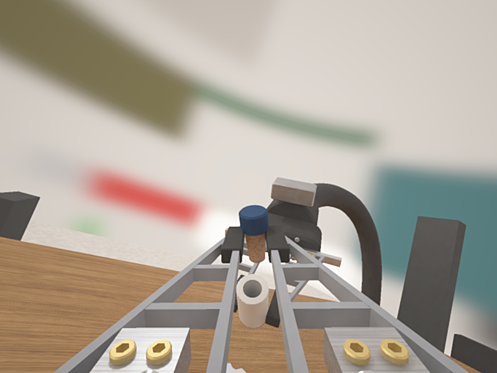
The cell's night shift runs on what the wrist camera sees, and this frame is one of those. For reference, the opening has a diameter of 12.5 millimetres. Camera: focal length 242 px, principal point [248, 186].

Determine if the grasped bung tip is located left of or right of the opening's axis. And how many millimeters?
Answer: Right, 3 mm
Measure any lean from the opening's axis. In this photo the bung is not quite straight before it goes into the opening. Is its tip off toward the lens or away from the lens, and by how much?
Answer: Toward the lens, 16°
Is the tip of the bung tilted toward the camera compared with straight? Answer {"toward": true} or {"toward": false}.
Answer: {"toward": true}
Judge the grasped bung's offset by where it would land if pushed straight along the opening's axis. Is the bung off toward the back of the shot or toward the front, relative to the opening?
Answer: Toward the back
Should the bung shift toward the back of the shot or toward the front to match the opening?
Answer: Toward the front
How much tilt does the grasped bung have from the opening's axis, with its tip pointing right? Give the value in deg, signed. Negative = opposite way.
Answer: +4
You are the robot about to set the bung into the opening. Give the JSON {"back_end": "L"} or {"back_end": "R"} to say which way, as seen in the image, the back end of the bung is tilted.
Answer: {"back_end": "L"}
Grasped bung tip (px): [257, 257]
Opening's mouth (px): [252, 288]
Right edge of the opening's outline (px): [262, 288]
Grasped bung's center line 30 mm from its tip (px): [253, 214]
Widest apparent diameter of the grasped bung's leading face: 17 px
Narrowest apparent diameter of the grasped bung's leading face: 11 px
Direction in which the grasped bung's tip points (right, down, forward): [0.09, 0.93, 0.36]
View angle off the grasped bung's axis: 52 deg
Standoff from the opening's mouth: 22 mm
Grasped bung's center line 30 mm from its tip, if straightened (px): [257, 223]
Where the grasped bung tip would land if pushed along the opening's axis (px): [257, 277]
